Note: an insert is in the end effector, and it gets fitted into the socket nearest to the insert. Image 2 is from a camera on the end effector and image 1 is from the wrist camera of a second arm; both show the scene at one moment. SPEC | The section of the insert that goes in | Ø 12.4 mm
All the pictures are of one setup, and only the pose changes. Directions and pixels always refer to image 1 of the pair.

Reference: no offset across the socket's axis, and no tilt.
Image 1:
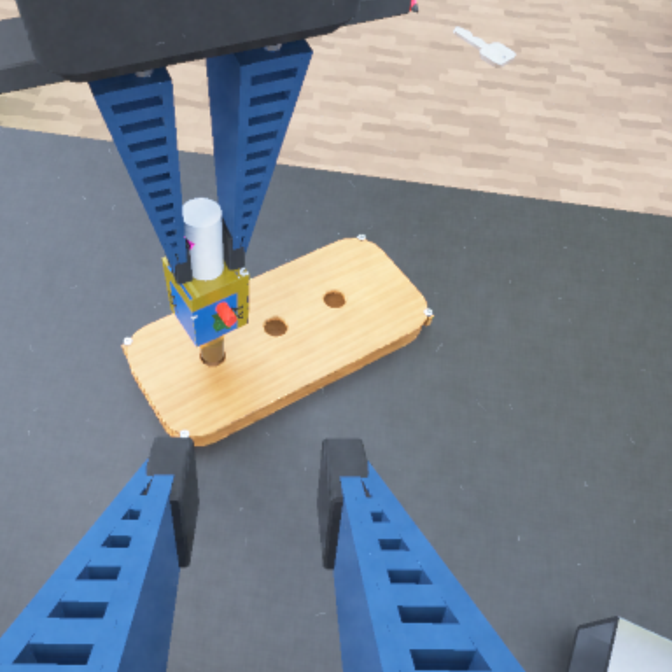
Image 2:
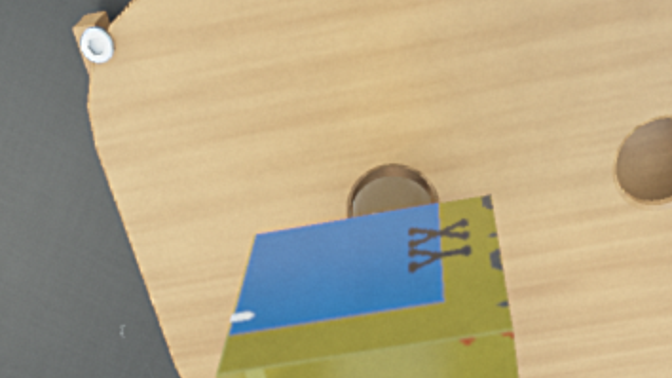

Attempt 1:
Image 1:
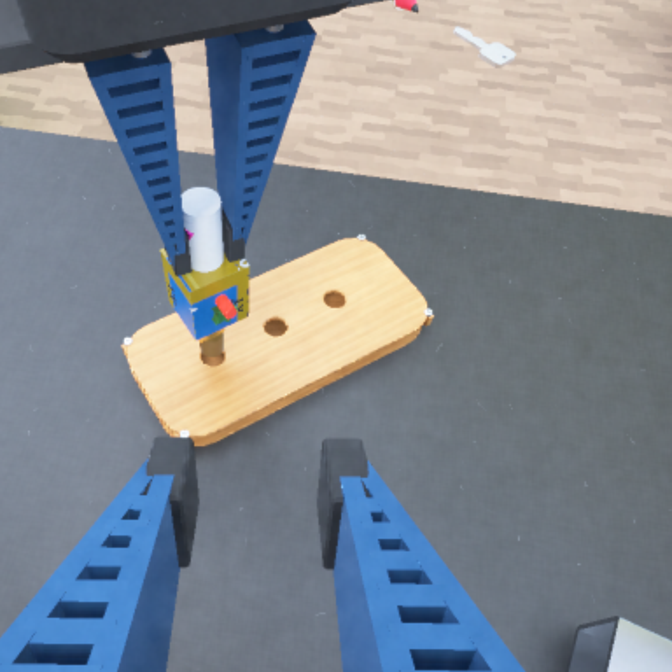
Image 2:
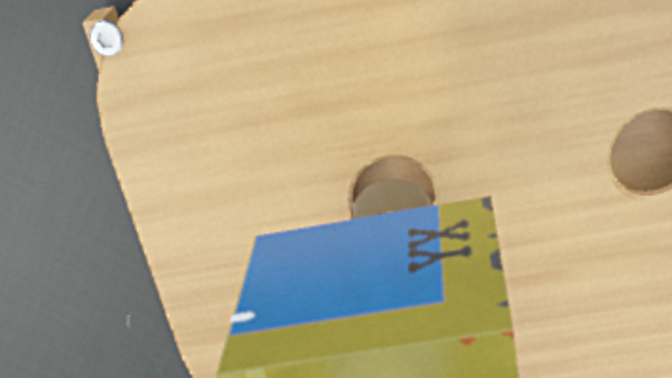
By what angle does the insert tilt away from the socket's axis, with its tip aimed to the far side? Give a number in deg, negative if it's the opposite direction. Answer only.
0

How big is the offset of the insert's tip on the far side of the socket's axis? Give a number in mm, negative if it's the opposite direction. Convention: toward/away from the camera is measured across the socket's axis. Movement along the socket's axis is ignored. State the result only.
0.0
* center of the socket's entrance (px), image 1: [212, 355]

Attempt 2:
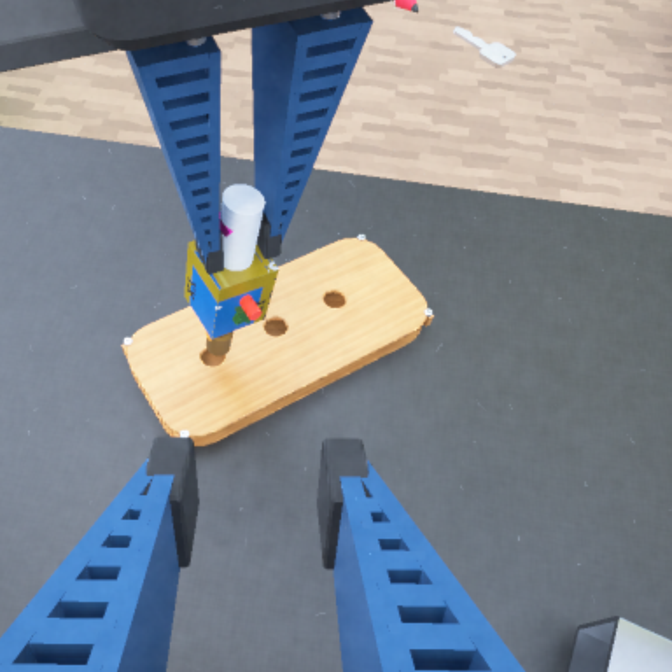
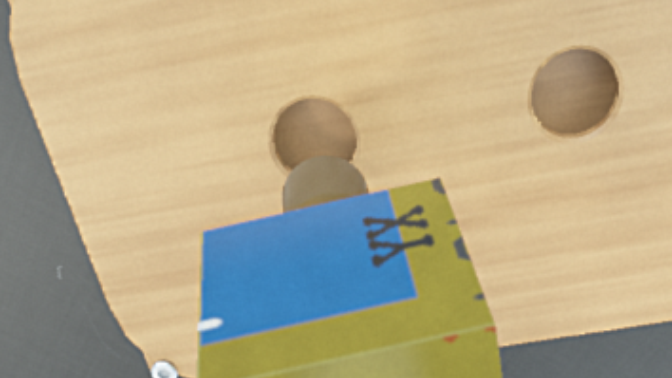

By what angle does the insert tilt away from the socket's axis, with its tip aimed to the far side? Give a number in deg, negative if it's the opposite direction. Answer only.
1

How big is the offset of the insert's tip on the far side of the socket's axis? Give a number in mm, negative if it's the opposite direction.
-2.8
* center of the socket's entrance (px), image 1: [212, 355]
